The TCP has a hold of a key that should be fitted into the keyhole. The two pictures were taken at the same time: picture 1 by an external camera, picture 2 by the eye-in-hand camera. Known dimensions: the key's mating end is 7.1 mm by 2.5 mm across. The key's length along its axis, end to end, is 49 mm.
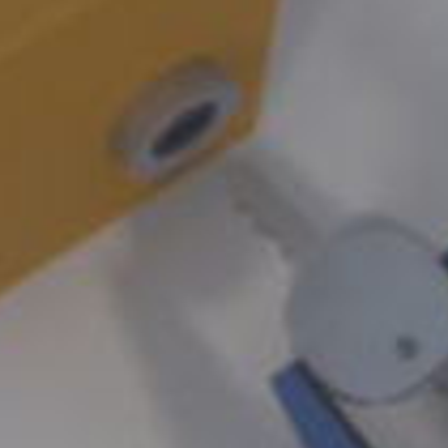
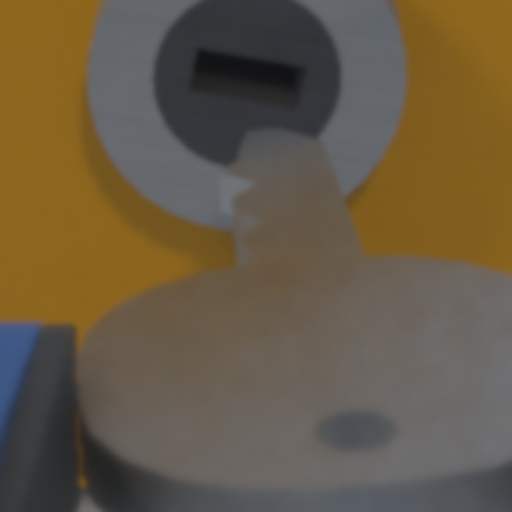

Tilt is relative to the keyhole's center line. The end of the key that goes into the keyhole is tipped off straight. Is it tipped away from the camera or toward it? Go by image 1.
away

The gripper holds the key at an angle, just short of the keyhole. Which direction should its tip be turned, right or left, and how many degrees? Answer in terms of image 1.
Right, 5.6 degrees

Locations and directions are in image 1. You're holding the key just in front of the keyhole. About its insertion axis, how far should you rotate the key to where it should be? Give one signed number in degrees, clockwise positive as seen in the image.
+12.6°

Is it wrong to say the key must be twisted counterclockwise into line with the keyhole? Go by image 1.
Yes

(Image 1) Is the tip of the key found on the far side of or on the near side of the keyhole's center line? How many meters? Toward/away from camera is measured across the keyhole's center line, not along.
Far side, 0.0020 m

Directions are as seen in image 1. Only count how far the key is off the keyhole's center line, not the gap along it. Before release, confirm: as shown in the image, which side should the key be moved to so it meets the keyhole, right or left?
Left

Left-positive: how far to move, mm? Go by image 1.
0.8 mm
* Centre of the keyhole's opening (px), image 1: (184, 130)
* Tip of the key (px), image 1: (219, 164)
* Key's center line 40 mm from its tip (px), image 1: (390, 334)
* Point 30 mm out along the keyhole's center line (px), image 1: (298, 269)
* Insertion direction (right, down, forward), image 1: [-0.59, -0.75, 0.32]
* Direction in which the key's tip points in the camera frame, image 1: [-0.65, -0.67, 0.36]
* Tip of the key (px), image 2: (264, 148)
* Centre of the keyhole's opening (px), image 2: (247, 78)
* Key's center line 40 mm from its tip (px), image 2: (345, 428)
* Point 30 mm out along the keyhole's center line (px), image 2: (248, 276)
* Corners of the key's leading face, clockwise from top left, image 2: (248, 131), (280, 128), (281, 166), (249, 168)
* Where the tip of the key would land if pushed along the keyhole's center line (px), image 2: (263, 104)
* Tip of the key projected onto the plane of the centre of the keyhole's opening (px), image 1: (191, 130)

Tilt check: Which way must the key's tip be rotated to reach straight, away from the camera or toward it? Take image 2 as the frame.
The tip must be rotated 3.3° toward the camera.

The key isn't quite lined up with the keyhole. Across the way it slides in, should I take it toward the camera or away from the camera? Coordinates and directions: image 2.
toward

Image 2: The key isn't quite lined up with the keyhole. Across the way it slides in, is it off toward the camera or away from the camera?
away
